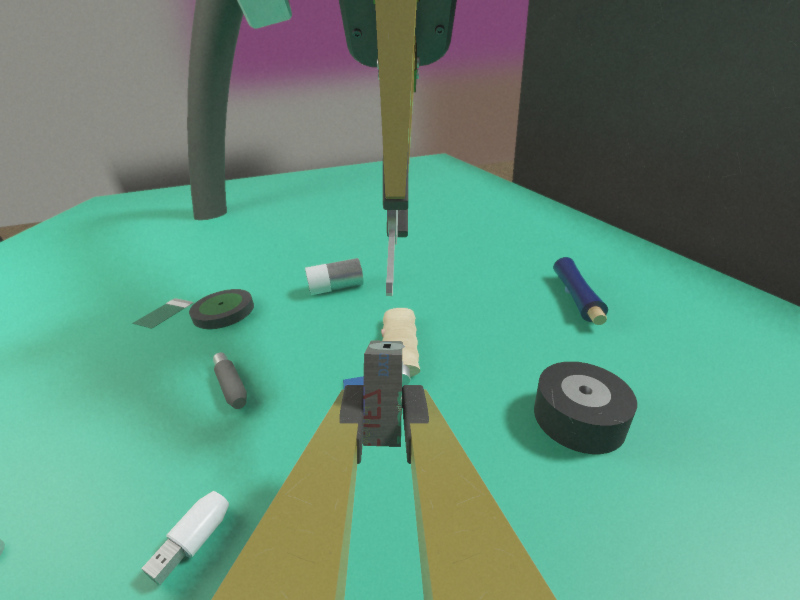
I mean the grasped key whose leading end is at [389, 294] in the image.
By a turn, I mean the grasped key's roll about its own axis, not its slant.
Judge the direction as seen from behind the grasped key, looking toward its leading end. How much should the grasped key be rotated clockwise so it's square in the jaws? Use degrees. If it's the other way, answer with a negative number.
0

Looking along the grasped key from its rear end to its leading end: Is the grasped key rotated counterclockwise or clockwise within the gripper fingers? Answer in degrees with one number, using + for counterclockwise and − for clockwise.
0

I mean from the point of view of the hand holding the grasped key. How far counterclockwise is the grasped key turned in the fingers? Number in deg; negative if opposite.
0

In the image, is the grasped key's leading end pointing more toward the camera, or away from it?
Toward
